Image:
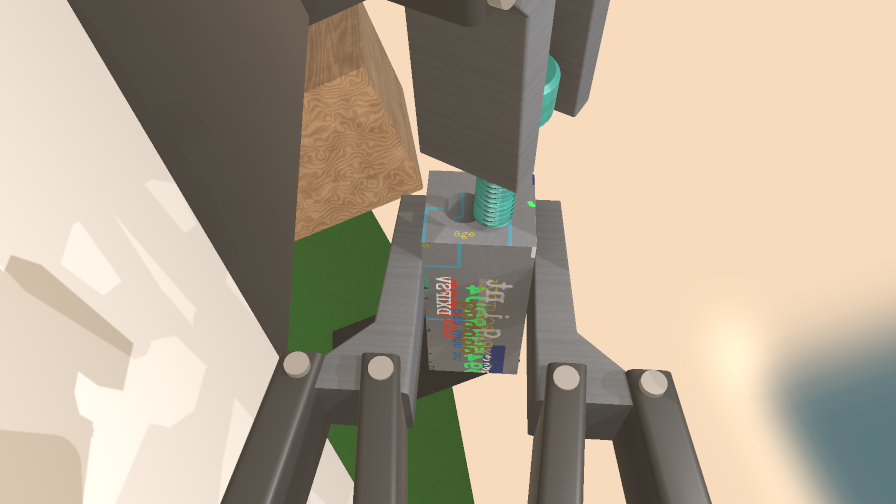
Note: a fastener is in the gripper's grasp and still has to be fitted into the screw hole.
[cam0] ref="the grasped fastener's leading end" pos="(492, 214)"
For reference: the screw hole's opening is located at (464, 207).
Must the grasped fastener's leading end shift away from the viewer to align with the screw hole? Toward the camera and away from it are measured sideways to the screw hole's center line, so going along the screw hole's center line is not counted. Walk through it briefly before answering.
Tip at (492, 214), screw hole at (464, 207)
Gap along the axis ≈ 2.0 mm
Pushed straight in, it lands at (492, 221)
Its miss has a component of 12.7 px toward the viewer
Scale that way ≈ 3.71 px/mm
Offset = 12.7 / 3.71 = 3.4 mm
Final answer: yes
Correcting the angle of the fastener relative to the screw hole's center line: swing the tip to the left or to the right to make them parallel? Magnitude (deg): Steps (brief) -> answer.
Tip at (492, 214)
10 mm back along its center line: (497, 178)
If it were straight, that would be at (495, 178)
The difference has a component of 2.4 px to the right
At about 5.42 px/mm, that's 2.4 / 5.42 = 0.4 mm
Its back end leans asin(0.4 / 10) = 2° that way, so its tip points to the left
Final answer: 2° right
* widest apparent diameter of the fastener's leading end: 39 px
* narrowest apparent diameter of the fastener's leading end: 29 px
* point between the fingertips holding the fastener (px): (507, 124)
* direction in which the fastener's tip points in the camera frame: [-0.03, 0.63, 0.78]
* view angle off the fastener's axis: 42°
